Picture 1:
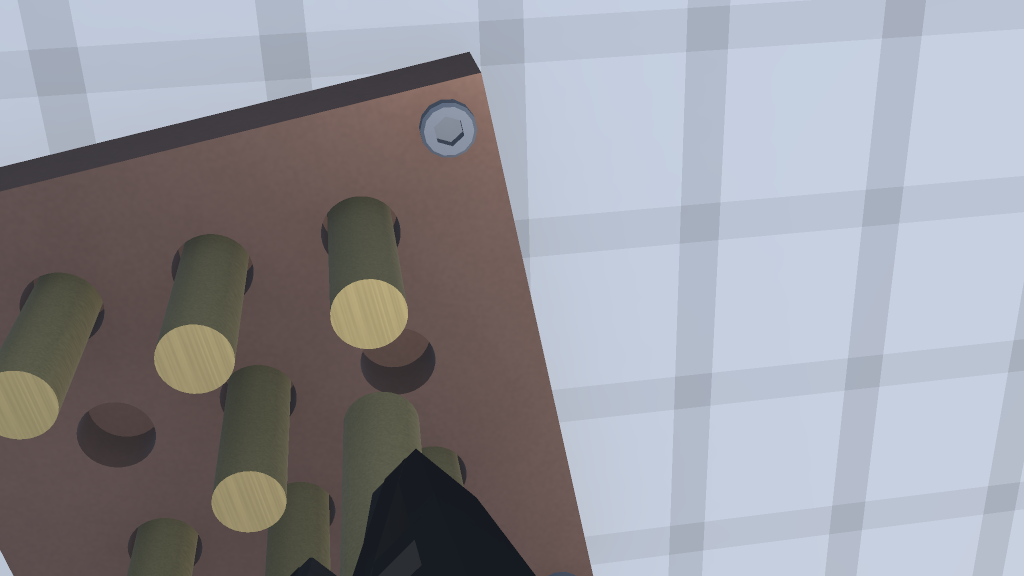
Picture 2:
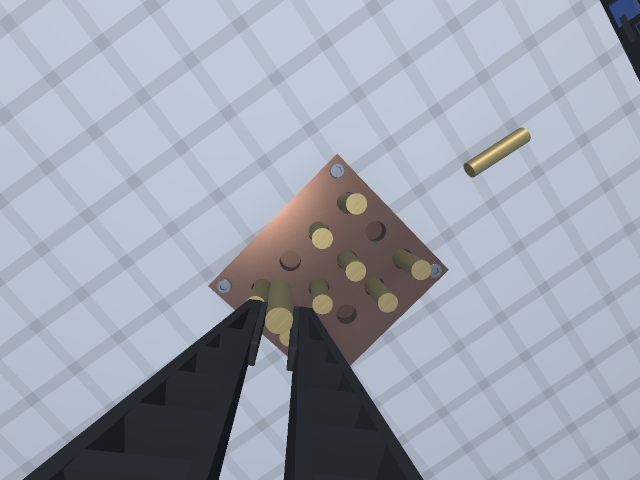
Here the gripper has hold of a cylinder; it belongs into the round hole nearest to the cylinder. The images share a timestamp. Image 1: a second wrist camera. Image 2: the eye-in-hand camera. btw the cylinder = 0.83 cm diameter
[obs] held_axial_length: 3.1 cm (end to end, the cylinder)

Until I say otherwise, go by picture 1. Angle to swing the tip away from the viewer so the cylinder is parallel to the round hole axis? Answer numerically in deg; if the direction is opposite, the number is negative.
1.7
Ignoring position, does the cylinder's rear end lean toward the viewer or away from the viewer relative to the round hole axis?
Away
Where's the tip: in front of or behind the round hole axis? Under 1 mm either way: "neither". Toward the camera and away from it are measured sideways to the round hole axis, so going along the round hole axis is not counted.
In front
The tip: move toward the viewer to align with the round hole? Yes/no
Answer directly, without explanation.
No
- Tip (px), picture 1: [381, 423]
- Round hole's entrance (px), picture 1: [398, 361]
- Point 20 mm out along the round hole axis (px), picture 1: [409, 441]
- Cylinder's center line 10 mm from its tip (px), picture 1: [383, 477]
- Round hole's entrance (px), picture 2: [290, 260]
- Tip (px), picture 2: [280, 289]
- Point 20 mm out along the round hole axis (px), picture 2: [288, 270]
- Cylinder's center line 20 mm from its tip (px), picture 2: [279, 307]
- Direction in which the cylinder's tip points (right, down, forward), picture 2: [-0.11, -0.15, 0.98]
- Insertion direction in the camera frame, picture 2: [-0.06, -0.14, 0.99]
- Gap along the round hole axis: 25.6 mm
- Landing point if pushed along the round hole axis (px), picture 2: [283, 273]
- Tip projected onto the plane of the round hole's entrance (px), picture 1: [370, 322]
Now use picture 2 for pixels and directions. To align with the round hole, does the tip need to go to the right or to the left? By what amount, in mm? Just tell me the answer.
3.3 mm right
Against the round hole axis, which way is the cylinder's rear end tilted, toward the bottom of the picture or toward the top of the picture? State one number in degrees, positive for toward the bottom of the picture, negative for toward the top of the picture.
0.8
